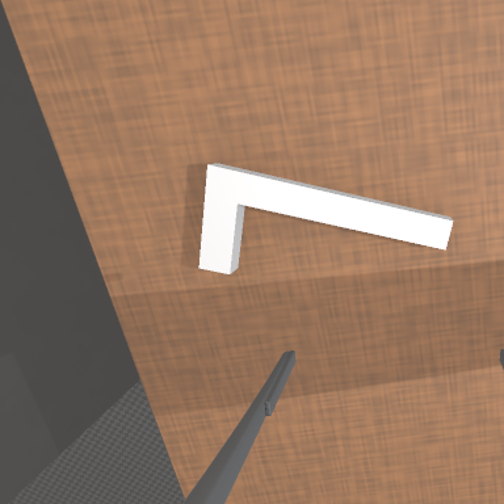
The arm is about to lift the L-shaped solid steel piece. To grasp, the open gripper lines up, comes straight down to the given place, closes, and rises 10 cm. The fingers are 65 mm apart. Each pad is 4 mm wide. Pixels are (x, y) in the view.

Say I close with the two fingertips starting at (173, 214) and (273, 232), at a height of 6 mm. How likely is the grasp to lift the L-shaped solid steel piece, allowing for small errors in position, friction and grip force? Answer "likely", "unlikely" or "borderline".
borderline
